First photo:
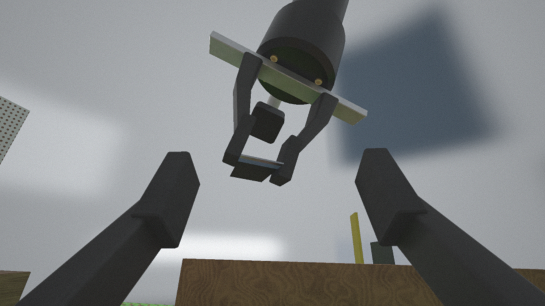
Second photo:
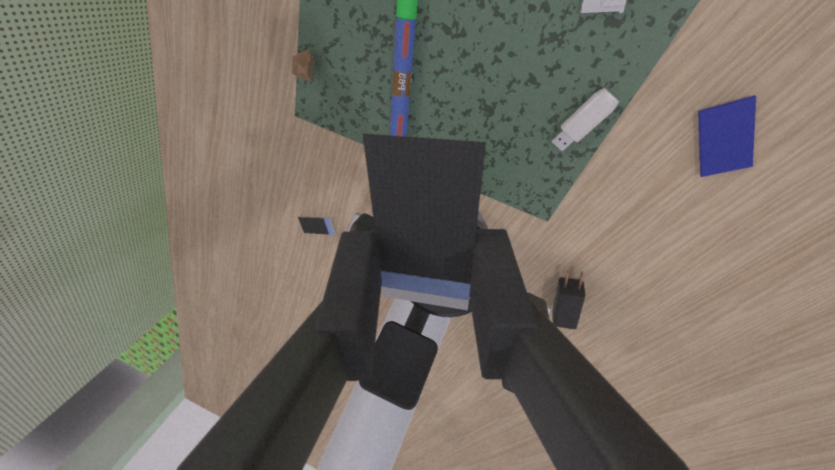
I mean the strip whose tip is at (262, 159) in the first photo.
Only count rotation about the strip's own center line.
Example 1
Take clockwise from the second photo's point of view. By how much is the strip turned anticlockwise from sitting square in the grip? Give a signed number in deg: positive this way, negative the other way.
-13

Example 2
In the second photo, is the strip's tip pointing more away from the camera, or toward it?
away

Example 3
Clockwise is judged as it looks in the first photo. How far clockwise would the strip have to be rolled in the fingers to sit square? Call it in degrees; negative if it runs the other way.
13

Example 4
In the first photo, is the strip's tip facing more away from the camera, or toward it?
toward
